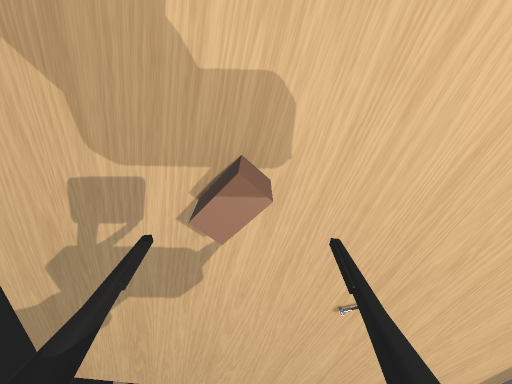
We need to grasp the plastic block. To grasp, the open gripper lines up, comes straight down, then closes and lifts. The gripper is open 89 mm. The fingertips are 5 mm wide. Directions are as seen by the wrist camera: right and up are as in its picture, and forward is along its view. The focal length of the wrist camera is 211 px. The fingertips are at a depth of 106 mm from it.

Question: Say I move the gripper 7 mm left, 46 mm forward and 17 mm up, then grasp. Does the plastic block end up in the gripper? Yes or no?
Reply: Yes
